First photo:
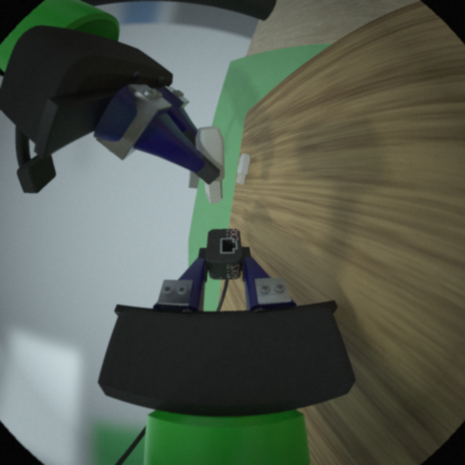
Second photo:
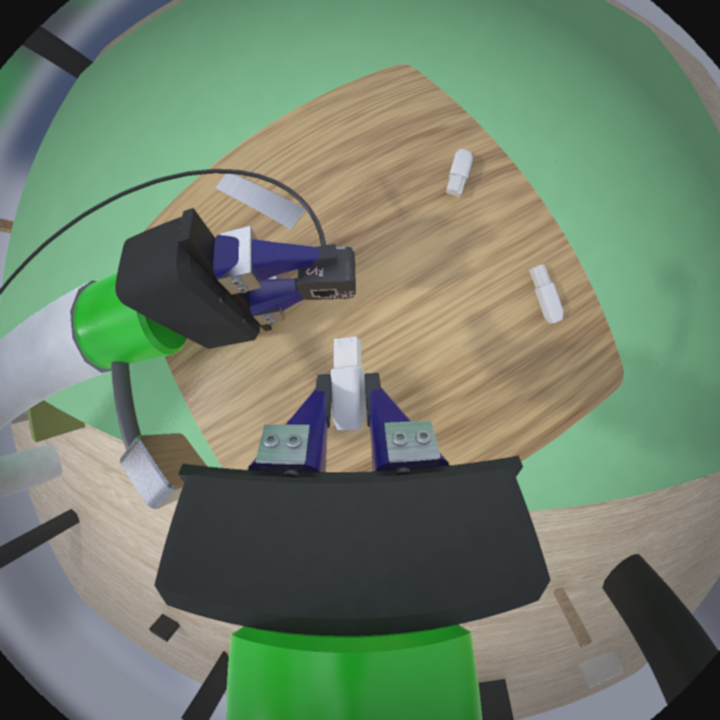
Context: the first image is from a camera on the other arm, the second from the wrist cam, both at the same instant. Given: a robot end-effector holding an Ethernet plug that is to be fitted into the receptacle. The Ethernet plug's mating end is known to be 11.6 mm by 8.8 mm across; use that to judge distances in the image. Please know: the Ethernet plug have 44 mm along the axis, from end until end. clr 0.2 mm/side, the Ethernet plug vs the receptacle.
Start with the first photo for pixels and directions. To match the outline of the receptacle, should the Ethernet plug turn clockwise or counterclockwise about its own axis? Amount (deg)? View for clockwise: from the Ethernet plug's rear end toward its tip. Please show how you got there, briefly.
Across its tip, its midline runs from (206, 200) to (219, 197)
Matched to the receptacle, that would run from (206, 198) to (220, 198)
So it's rolled about 19° counterclockwise
Answer: Clockwise, 19°
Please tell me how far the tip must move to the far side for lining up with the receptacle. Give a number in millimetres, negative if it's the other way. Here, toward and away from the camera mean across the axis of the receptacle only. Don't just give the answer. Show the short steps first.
The first photo: tip at (213, 198), receptacle at (227, 245)
The second photo: tip at (347, 339), receptacle at (324, 293)
Let g be the gap along the axis, d the offset away from the first photo's camera, and s the offset to the right in the first photo
s ≈ -7.2 mm
In the first photo it looks 29.4 mm out along the axis: 0.69 g + 0.72 d + 0.03 s = 29.4
In the second photo it looks 22.7 mm out along the axis: 0.91 g - 0.07 d + 0.41 s = 22.7
Solving: g = 29.2 mm, d = 13.1 mm
Answer: -13.1
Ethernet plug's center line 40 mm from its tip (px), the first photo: (208, 135)
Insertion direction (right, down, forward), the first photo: [0.01, 0.74, 0.67]
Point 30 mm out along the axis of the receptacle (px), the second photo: (323, 345)
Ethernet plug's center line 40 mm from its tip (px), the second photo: (349, 421)
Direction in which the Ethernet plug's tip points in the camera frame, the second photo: [-0.03, -0.98, 0.19]
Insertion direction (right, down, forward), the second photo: [-0.03, -0.98, 0.19]
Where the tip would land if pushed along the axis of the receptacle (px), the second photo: (346, 285)
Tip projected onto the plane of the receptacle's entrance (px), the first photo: (216, 233)
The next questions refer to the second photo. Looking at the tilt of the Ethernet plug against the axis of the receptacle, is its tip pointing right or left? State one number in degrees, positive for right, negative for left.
0
